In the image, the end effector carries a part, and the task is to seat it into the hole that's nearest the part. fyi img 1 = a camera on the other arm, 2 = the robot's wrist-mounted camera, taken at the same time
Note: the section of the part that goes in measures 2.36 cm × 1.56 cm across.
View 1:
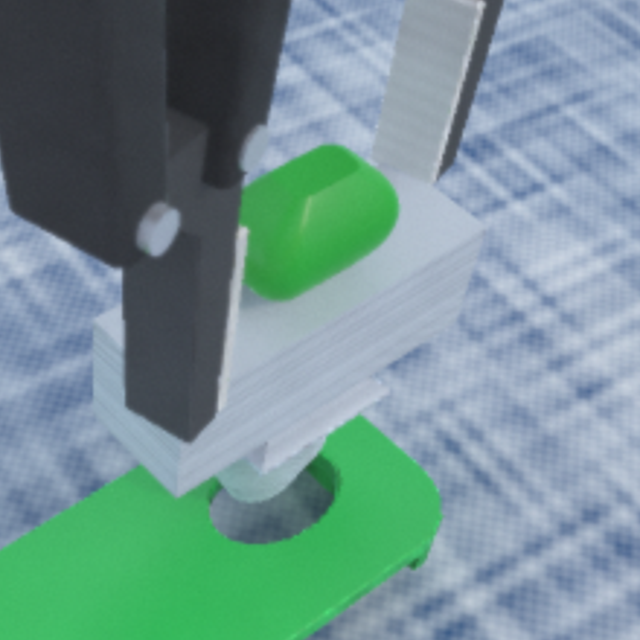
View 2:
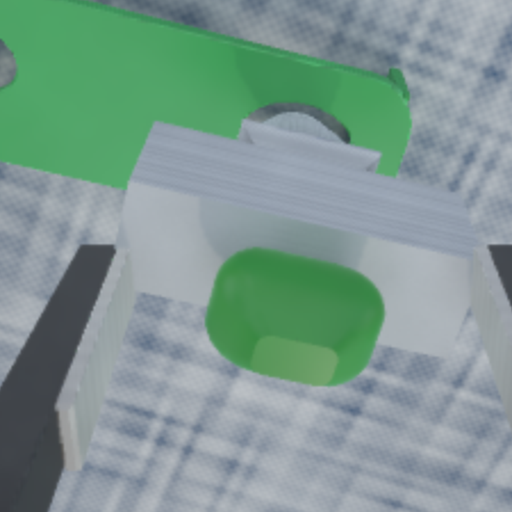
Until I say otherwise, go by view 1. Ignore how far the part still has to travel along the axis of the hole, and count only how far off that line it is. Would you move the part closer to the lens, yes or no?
Yes

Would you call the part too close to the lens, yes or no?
No

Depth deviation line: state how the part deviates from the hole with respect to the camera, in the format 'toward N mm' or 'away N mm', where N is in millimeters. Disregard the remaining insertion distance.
away 1.5 mm

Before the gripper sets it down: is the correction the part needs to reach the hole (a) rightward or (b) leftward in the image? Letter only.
a

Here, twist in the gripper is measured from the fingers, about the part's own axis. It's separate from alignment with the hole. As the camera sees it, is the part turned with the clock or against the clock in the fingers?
with
